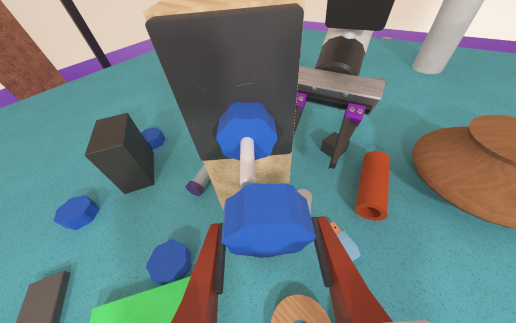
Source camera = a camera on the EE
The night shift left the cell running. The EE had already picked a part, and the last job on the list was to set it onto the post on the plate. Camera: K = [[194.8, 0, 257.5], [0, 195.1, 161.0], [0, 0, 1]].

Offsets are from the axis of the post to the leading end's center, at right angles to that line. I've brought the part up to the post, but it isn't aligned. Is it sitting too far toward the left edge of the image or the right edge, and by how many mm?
The right edge, 7.5 mm
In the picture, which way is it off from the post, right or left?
right
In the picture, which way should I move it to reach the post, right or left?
left
